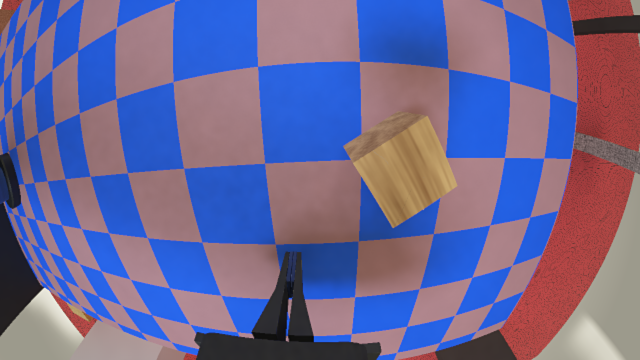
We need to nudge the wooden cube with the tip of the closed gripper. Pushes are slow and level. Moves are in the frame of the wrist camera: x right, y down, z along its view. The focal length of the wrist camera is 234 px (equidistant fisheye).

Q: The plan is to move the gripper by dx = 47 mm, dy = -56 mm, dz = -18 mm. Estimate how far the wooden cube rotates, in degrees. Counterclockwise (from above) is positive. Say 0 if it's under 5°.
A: 0
